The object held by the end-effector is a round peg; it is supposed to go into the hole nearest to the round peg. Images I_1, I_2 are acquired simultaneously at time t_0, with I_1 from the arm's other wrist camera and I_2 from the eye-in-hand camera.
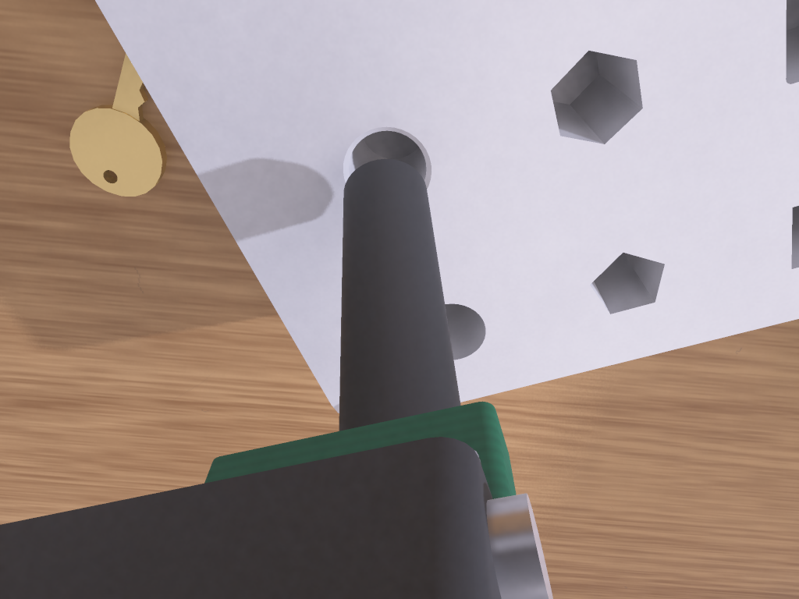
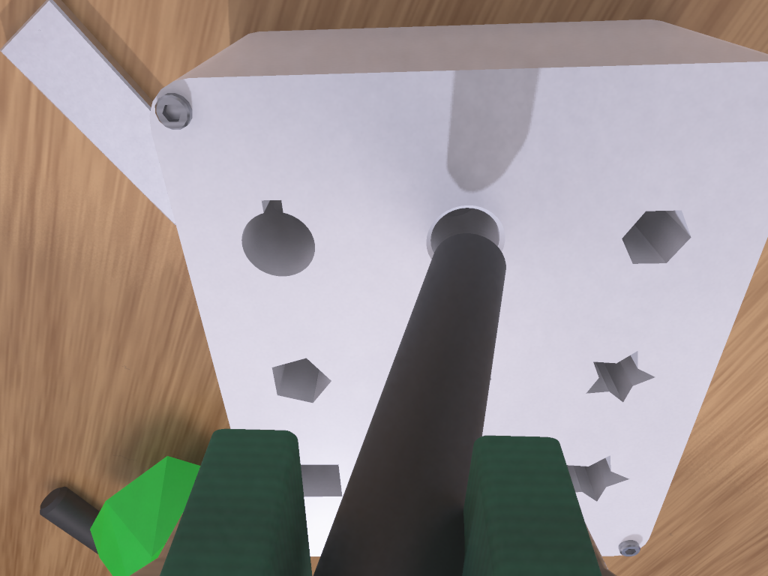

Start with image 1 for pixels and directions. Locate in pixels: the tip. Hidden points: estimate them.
(384, 188)
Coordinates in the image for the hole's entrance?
(387, 171)
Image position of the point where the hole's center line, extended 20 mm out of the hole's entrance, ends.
(381, 217)
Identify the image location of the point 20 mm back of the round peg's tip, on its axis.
(390, 267)
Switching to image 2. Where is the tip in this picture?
(469, 261)
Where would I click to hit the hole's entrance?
(465, 241)
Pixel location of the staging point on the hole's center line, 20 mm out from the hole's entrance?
(477, 295)
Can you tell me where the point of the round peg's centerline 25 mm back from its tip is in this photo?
(449, 339)
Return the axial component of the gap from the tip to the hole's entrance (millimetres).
8
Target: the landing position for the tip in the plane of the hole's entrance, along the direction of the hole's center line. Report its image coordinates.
(465, 241)
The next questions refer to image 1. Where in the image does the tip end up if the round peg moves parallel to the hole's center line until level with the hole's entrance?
(387, 171)
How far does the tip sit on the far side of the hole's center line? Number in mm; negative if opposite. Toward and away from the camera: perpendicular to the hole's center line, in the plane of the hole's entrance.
0
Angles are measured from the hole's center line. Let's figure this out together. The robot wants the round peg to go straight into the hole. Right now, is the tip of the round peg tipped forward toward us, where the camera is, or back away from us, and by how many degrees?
Forward toward us, 12 degrees.
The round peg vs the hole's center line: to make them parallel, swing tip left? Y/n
No
